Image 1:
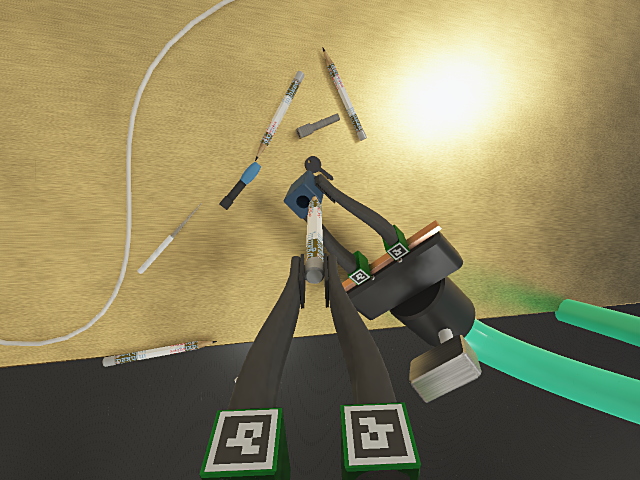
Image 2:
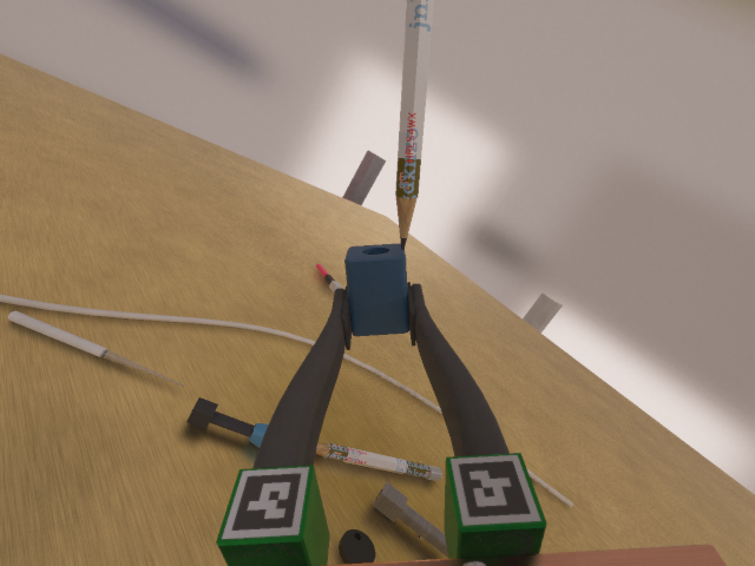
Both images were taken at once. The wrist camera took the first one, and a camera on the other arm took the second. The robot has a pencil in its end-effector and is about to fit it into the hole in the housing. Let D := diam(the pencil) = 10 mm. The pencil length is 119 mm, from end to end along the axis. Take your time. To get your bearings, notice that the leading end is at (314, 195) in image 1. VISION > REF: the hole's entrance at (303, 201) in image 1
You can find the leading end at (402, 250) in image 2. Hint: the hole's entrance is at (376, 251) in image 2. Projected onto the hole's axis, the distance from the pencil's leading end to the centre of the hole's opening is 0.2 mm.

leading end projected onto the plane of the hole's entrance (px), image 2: (402, 250)
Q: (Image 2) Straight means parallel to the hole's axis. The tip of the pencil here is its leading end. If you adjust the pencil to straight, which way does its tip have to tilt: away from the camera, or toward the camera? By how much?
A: Toward the camera, 2 degrees
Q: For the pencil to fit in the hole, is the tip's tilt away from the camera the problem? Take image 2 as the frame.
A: Yes
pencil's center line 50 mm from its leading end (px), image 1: (314, 220)
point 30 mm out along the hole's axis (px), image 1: (297, 217)
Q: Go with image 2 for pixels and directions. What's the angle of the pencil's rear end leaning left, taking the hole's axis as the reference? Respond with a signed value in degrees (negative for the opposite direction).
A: -6
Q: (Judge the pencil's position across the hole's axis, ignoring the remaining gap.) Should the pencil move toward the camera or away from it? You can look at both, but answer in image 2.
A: away
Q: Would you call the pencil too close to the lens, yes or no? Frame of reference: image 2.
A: Yes
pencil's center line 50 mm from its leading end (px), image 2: (412, 118)
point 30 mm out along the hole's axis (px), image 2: (370, 176)
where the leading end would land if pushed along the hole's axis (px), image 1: (314, 195)
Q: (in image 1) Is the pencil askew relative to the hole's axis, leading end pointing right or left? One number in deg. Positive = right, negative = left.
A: -5
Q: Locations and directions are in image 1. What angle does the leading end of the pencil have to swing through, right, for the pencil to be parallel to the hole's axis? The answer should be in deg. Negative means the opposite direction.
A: +5
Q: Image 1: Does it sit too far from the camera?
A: No.
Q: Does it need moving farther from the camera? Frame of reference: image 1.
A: Yes.
